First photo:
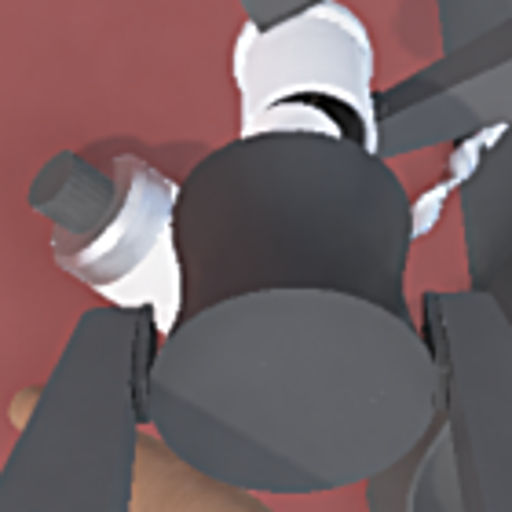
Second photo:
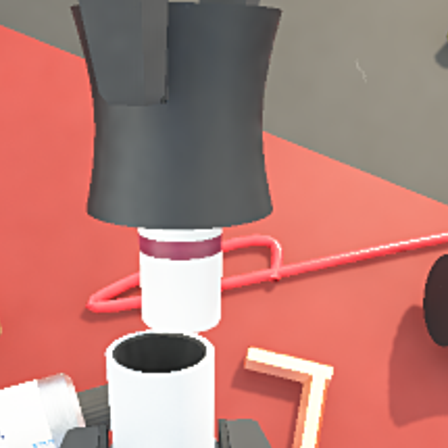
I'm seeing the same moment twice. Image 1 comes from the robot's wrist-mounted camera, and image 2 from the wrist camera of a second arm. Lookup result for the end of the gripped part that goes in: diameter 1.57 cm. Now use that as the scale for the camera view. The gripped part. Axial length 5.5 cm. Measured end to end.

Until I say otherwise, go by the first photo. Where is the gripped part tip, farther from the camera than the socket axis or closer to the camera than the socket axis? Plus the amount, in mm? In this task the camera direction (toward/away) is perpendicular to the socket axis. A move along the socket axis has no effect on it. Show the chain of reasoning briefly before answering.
The first photo: tip at (291, 143), socket at (310, 140)
The second photo: tip at (181, 319), socket at (160, 351)
Let g be the gap along the axis, d the offset away from the first photo's camera, and s the offset to the right in the first photo
s ≈ -3.1 mm
In the first photo it looks 0.3 mm out along the axis: 0.55 g + 0.84 d + 0.01 s = 0.3
In the second photo it looks 6.3 mm out along the axis: 0.9 g + 0.17 d - 0.4 s = 6.3
Solving: g = 6.3 mm, d = -3.8 mm
So: closer, 3.8 mm

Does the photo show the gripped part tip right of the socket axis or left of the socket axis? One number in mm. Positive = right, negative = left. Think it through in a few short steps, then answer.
Tip at (291, 143), socket at (310, 140)
Gap along the axis ≈ 6.3 mm
Pushed straight in, it lands at (289, 122)
Its miss has a component of 18.9 px left
Scale that way ≈ 6.11 px/mm
Offset = 18.9 / 6.11 = 3.1 mm
So: -3.1

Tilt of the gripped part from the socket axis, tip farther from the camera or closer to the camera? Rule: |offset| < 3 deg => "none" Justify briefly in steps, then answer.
Tip at (291, 143)
50 mm back along its center line: (293, 369)
If it were straight, that would be at (303, 368)
The difference has a component of 0.0 px closer to the camera
At about 5.87 px/mm, that's 0.0 / 5.87 = 0.0 mm
Its back end leans asin(0.0 / 50) = 0° that way
So: none

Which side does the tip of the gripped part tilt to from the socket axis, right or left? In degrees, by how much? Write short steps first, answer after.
Tip at (291, 143)
50 mm back along its center line: (293, 369)
If it were straight, that would be at (303, 368)
The difference has a component of 10.3 px left
At about 8.18 px/mm, that's 10.3 / 8.18 = 1.3 mm
Its back end leans asin(1.3 / 50) = 1° that way, so its tip points right
So: right, 1 deg

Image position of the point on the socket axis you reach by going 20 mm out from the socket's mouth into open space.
(316, 213)

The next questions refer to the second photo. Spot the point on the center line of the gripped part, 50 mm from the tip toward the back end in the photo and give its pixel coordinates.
(177, 42)

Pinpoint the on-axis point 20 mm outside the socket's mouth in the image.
(156, 256)

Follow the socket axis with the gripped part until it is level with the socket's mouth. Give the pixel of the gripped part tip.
(182, 347)
